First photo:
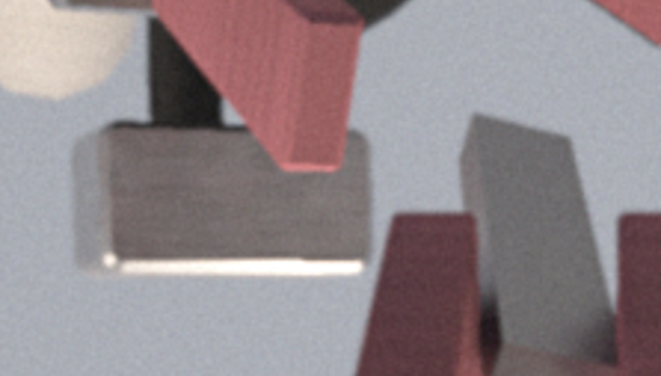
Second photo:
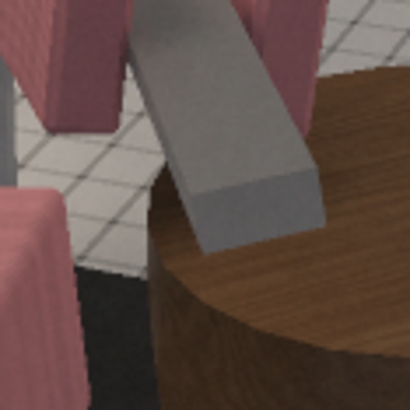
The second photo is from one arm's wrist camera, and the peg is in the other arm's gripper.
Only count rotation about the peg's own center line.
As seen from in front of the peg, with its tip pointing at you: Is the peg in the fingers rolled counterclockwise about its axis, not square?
yes
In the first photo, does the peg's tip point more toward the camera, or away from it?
away
